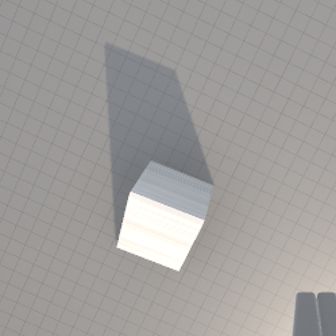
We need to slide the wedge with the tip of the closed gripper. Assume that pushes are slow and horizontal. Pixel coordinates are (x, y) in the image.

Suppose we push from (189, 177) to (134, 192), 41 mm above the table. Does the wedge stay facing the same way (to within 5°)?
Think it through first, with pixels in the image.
In the image, it goes mostly left.
The center of mass is at (165, 214). Projected to the push's height, it's at (156, 234).
The push's line passes above the center of mass.
Pushing left, above the center of mass, turns it counterclockwise.
Answer: No.
